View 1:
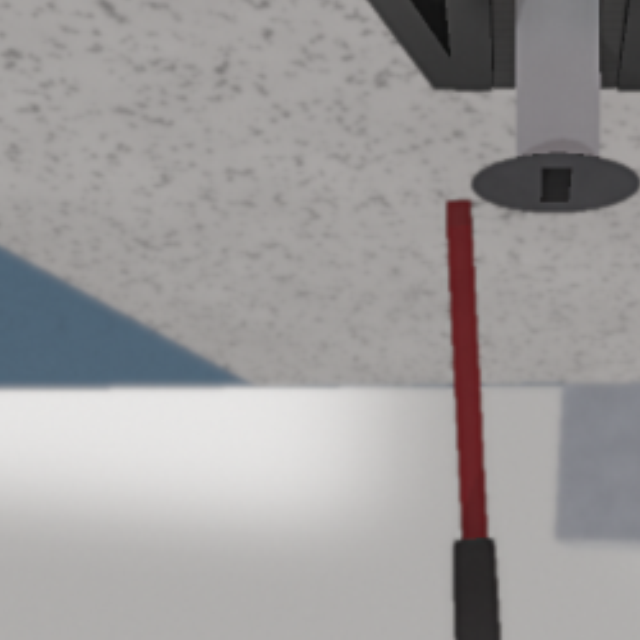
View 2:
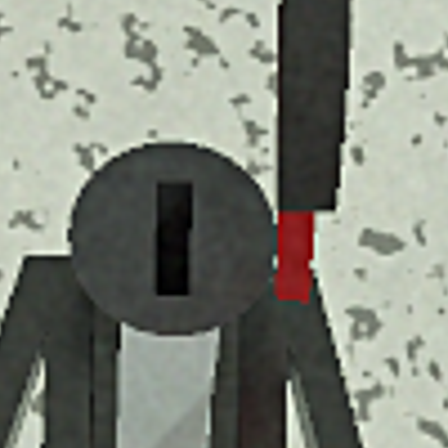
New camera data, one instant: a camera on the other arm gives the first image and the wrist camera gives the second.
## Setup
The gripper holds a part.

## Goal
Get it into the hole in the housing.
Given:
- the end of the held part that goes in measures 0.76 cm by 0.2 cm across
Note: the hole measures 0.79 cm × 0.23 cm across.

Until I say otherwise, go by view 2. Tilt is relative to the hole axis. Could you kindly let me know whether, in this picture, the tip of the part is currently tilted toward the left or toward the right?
The tip is tilted toward the right.
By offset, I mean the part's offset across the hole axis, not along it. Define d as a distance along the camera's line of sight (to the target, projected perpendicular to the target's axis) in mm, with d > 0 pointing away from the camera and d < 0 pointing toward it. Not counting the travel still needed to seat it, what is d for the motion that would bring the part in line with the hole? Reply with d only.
1.7
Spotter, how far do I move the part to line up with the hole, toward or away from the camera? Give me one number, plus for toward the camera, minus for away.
-1.7 mm
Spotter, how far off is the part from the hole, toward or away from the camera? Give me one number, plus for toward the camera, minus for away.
+1.7 mm
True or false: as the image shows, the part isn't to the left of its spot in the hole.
True
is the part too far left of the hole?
no
